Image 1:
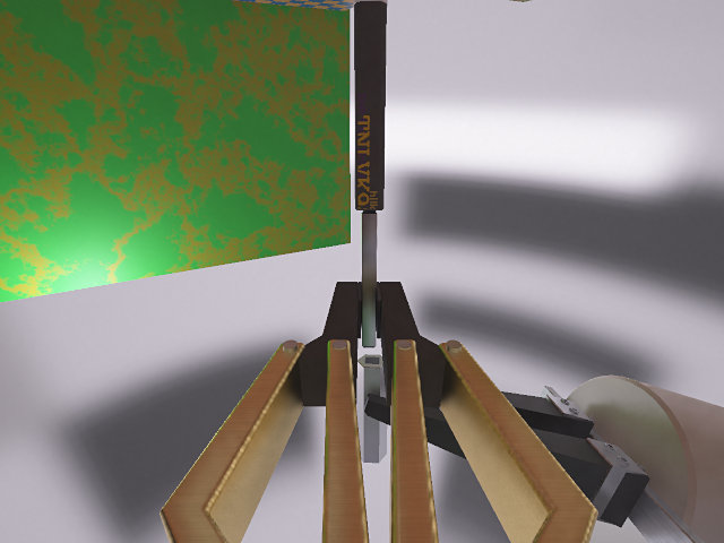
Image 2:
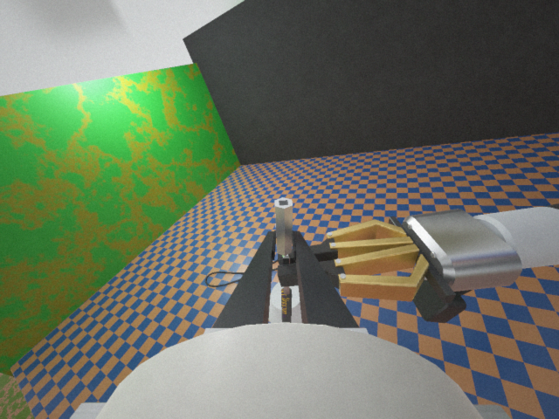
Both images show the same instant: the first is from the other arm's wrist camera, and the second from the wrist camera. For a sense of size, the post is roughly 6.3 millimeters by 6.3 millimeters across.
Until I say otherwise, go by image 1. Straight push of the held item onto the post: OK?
No. Turn the held item 3° clockwise, as seen from its tail end. Move the held item 1.7 mm left and 1.9 mm toward the camera. Then guide it straight on.
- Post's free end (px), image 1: x=368, y=346
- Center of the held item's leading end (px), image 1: x=372, y=360
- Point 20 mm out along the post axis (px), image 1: x=368, y=386
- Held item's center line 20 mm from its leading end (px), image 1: x=372, y=399
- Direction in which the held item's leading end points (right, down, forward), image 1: [0.00, -0.97, -0.22]
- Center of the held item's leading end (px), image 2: x=284, y=249
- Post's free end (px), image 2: x=286, y=254
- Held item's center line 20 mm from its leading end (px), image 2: x=283, y=232
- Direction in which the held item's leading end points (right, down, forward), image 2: [0.02, 0.81, 0.58]
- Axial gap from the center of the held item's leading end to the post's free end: 8.0 mm
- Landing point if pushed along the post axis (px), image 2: x=284, y=256
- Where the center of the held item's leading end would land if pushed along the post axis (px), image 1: x=372, y=344

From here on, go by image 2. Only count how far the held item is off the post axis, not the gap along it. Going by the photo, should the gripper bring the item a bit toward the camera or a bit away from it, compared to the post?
A bit away from the camera, 1.8 mm.

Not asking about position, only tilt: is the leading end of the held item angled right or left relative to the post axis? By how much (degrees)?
0°
